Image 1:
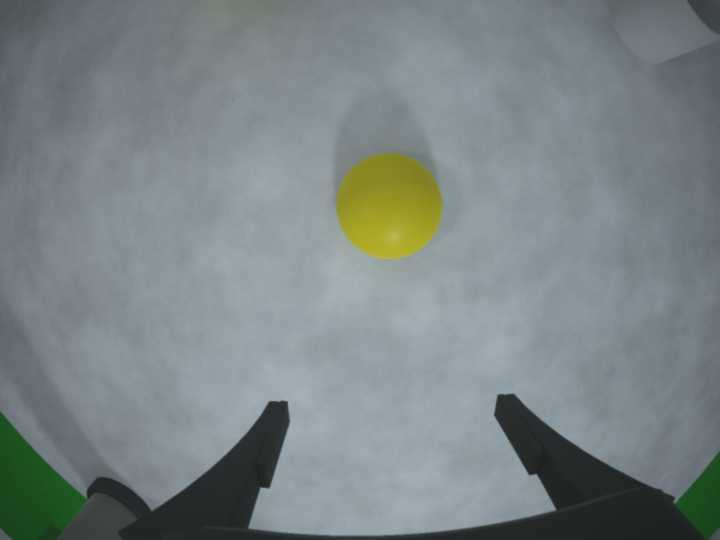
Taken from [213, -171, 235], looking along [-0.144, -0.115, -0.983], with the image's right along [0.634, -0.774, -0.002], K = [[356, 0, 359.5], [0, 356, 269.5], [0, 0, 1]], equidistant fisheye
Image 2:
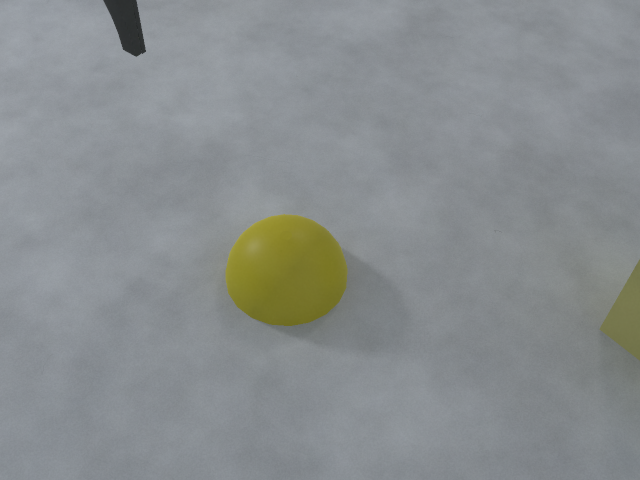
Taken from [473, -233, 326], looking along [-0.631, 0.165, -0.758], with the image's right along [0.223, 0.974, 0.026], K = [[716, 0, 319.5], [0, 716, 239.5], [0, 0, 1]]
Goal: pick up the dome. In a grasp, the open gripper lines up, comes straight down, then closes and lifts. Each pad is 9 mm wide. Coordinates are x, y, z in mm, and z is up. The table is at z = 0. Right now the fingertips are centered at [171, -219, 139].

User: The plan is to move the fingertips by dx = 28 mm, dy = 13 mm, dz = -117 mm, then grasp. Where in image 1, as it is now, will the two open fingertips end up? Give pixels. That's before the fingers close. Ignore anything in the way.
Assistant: [335, 261] and [445, 260]

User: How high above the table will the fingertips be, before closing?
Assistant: 22 mm

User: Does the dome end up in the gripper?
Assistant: No.

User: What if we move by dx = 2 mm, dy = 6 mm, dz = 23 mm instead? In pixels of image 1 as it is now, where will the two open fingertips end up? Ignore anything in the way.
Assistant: [260, 440] and [515, 432]
